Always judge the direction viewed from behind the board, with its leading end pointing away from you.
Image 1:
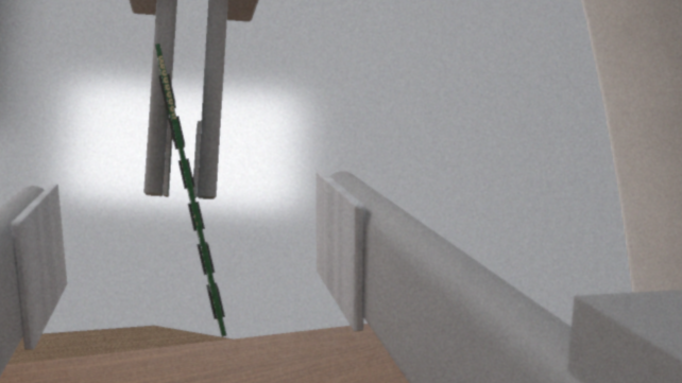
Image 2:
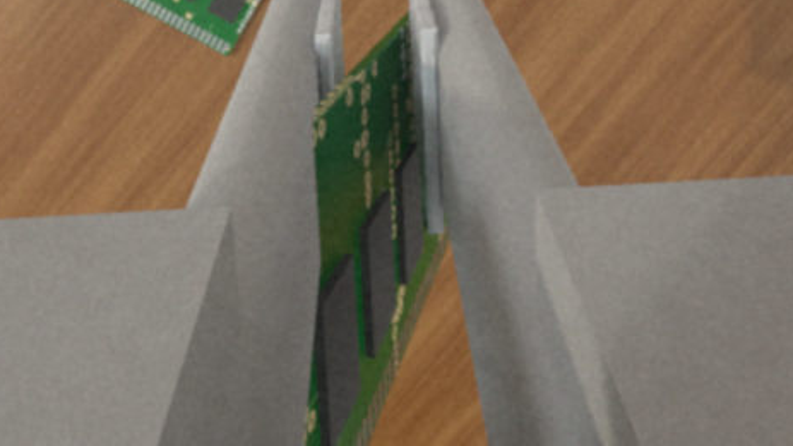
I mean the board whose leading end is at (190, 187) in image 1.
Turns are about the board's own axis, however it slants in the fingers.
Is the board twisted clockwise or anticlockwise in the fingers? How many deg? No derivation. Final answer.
Clockwise, 16°
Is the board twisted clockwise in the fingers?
Yes
